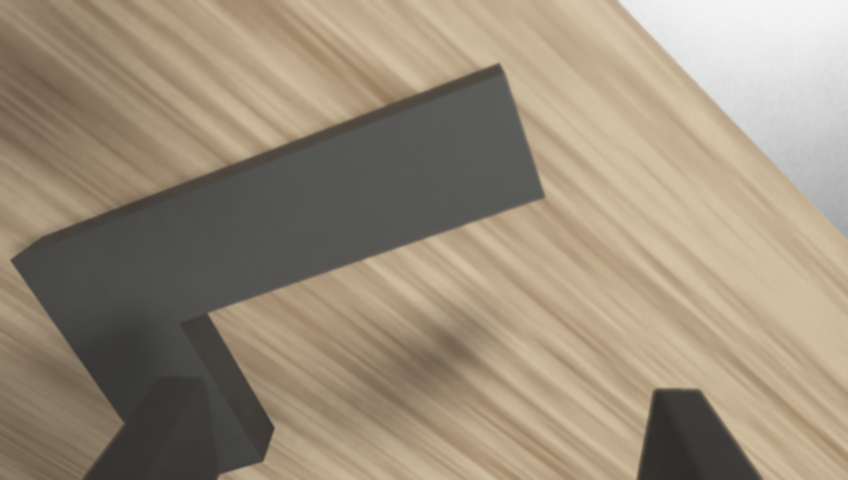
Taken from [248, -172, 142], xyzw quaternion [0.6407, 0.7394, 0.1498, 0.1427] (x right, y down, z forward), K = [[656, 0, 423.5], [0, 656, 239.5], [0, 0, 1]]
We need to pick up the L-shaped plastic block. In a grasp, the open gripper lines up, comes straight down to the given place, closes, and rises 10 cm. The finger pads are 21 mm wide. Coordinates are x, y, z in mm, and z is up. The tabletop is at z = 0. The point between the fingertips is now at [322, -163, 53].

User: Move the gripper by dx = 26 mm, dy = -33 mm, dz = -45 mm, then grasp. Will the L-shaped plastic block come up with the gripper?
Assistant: No
